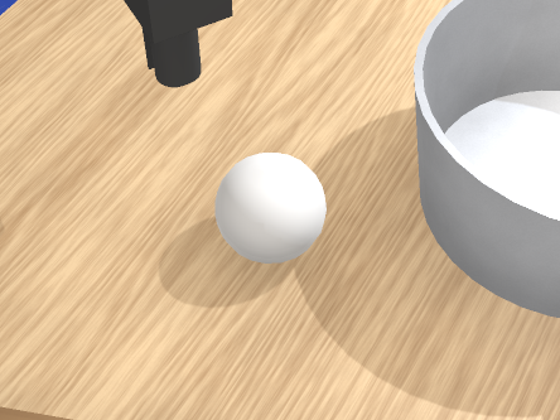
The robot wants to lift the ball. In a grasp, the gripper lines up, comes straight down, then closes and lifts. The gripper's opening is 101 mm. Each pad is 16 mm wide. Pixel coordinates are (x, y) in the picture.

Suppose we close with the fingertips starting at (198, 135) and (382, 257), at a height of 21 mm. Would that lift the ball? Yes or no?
Yes
